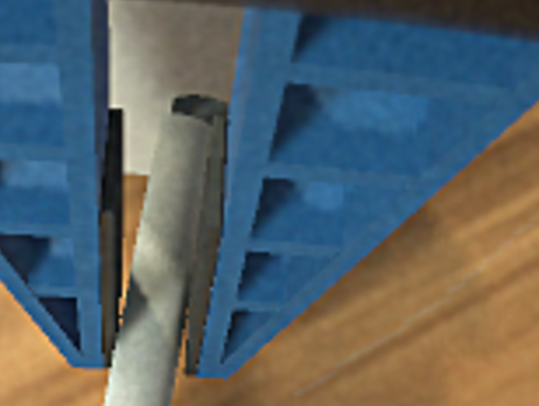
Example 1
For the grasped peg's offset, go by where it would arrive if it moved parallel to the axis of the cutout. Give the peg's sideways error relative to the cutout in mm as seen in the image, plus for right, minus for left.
-2 mm

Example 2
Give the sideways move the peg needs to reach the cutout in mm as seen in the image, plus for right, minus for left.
+2 mm

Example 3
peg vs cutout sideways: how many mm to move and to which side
2 mm, right

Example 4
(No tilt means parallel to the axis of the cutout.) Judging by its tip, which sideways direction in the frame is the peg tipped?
Right

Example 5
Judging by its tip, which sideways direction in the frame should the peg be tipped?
Left
